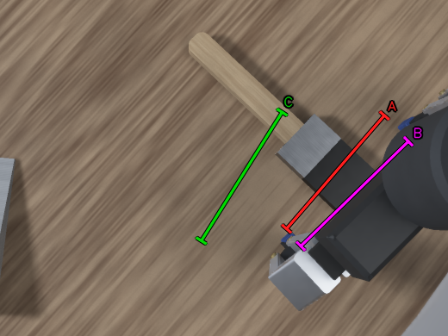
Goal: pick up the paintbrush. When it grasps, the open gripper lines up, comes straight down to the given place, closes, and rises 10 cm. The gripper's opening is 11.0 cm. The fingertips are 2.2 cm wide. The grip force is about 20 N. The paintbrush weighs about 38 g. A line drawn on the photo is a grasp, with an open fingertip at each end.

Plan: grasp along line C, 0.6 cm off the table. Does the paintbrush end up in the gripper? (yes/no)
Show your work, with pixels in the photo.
Open fingertips: (201, 240) and (282, 112)
Way in: a finger hits the paintbrush at (269, 101).
Answer: no
